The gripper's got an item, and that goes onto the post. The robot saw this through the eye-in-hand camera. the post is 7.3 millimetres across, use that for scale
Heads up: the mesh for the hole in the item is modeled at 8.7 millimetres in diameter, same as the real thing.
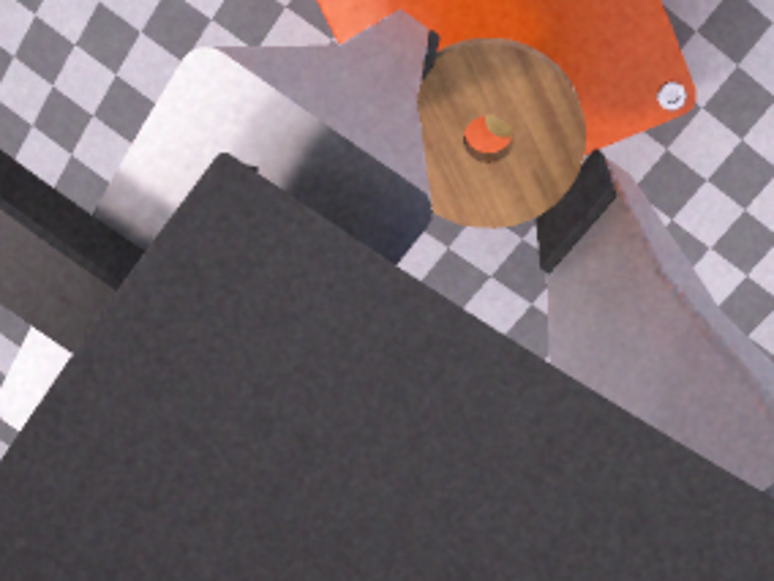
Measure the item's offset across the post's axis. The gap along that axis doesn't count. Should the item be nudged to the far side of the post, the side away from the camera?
No
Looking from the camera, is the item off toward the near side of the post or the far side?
Far side
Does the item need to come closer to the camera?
Yes.
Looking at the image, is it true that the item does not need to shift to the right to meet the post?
No
